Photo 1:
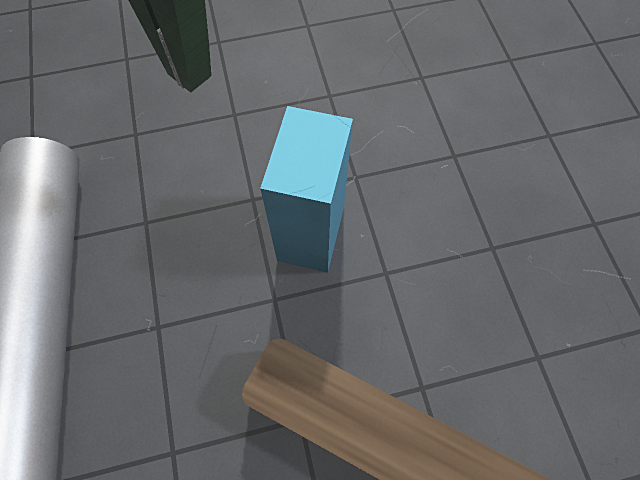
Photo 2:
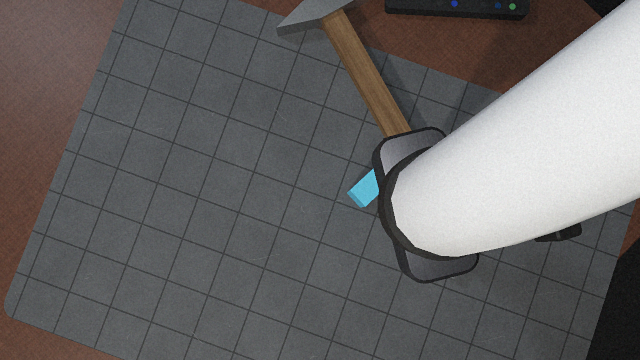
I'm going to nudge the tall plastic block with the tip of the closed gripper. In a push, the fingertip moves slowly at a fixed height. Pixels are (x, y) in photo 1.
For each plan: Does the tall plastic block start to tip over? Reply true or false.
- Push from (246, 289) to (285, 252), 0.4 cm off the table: false
